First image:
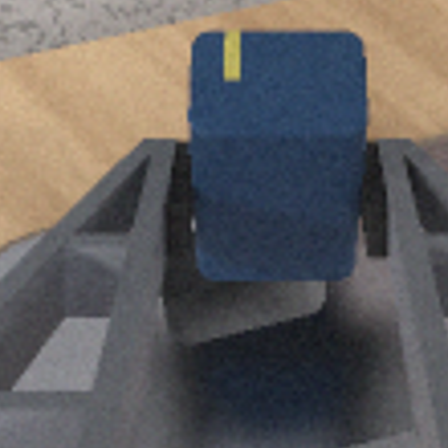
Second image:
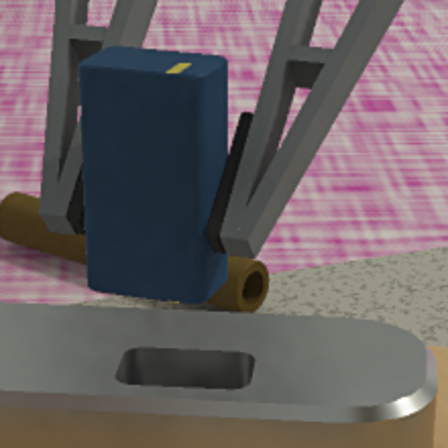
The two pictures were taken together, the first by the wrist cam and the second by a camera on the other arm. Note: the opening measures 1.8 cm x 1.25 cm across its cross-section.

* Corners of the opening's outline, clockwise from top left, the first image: (150, 239), (303, 203), (332, 308), (171, 349)
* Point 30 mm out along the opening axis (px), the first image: (235, 136)
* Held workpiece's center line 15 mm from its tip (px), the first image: (277, 158)
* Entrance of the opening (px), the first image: (240, 273)

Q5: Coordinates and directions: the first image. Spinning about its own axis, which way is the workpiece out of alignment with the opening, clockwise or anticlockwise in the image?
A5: It's out clockwise.

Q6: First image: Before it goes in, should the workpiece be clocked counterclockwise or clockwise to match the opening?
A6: counterclockwise

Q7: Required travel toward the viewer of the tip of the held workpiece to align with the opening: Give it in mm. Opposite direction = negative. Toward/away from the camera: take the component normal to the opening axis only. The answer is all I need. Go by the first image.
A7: -0.5
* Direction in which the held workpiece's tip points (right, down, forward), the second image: [-0.01, 0.89, 0.45]
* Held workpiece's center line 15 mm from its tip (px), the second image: (155, 174)
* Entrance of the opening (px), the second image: (186, 367)
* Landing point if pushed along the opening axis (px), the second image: (158, 362)
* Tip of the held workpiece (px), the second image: (157, 284)
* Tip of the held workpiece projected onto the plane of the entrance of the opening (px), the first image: (276, 277)
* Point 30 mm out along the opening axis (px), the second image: (185, 149)

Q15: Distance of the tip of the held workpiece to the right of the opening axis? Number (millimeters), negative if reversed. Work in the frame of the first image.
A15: 4.1

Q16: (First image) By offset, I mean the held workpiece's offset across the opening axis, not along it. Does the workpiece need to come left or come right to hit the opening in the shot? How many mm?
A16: Left, 4.1 mm
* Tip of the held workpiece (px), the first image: (276, 230)
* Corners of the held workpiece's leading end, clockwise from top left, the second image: (82, 291), (115, 262), (232, 277), (202, 307)

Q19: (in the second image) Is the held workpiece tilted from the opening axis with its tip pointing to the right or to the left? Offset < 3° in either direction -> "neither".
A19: neither
